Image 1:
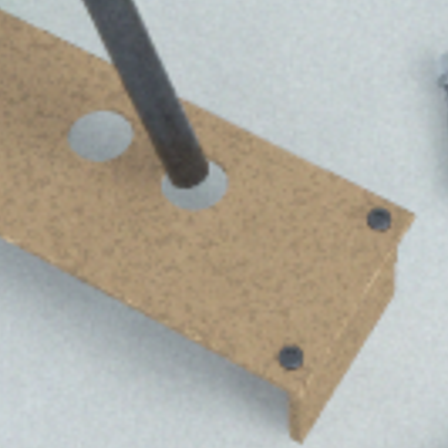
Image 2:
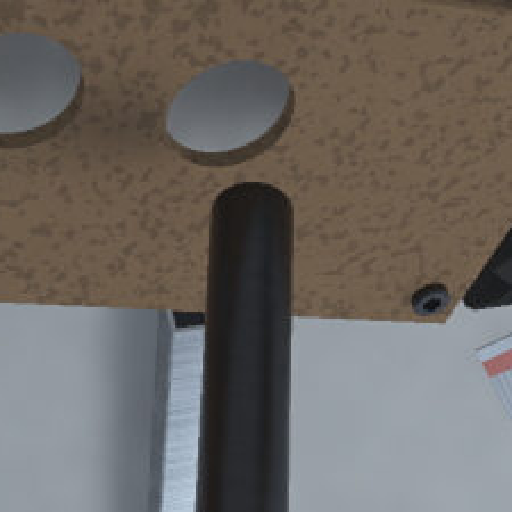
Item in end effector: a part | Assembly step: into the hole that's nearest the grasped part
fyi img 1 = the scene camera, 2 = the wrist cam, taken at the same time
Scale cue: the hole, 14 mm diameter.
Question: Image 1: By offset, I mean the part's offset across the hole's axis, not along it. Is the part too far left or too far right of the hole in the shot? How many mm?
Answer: Left, 1.0 mm

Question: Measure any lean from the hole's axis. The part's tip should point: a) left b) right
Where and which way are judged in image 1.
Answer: a

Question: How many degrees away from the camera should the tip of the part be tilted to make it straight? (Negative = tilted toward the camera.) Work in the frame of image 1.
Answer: 6°

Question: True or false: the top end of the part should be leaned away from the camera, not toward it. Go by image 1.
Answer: False

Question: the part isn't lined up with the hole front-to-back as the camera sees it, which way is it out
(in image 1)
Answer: forward, toward the camera

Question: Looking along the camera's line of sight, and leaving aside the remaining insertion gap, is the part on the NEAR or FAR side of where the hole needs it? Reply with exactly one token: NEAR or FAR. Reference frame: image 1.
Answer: NEAR

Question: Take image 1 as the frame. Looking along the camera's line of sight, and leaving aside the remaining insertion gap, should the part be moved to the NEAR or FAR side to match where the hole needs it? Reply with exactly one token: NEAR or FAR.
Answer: FAR
